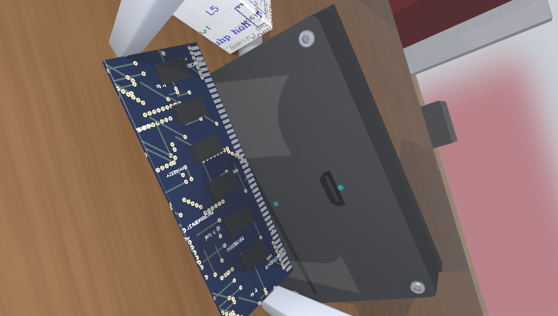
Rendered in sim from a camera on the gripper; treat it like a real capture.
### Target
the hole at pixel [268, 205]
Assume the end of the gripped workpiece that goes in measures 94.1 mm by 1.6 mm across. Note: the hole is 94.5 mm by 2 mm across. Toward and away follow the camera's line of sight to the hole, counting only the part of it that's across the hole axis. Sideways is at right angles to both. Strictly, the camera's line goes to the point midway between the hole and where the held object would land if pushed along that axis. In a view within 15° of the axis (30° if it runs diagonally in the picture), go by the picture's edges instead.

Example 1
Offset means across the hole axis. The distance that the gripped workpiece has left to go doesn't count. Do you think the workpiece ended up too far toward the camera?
Yes
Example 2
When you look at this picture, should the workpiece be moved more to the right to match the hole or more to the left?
right
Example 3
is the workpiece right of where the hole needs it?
no
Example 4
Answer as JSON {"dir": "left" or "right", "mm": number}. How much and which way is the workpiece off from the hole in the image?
{"dir": "left", "mm": 18}
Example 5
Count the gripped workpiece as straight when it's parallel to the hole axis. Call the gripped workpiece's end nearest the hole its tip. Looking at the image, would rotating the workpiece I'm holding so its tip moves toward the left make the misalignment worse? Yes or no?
No
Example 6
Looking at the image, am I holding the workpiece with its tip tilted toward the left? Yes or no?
No
